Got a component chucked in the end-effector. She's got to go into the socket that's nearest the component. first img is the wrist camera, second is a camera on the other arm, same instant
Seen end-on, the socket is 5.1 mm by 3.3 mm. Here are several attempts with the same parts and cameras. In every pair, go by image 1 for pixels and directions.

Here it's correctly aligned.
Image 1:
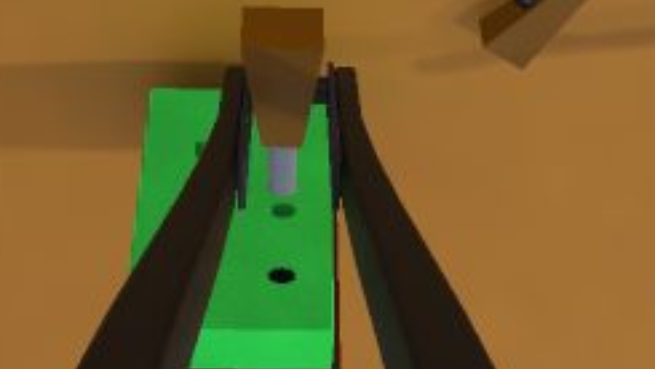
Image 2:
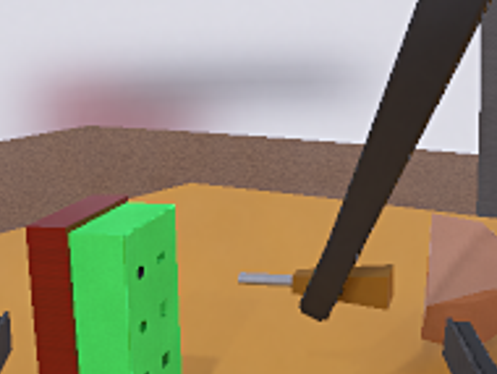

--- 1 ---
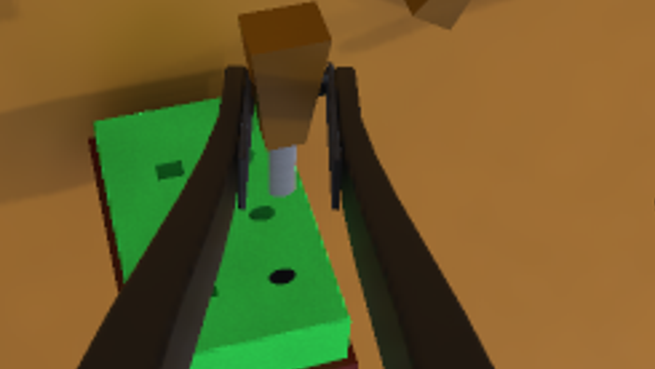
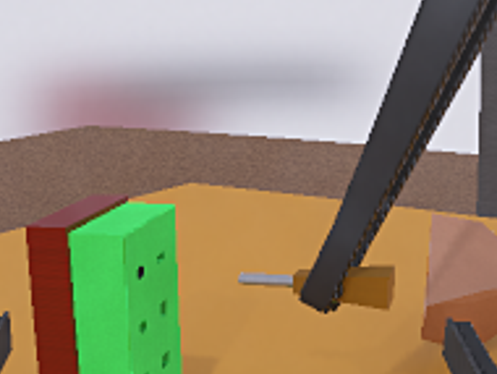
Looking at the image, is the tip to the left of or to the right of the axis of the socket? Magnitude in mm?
0.2 mm left

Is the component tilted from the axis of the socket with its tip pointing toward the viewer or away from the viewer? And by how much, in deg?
0°

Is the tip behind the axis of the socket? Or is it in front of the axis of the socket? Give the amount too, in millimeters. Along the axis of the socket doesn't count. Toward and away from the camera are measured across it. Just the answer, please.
0.0 mm

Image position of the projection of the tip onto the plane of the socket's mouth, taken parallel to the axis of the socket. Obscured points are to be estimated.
(281, 276)

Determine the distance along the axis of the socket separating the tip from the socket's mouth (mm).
26.0
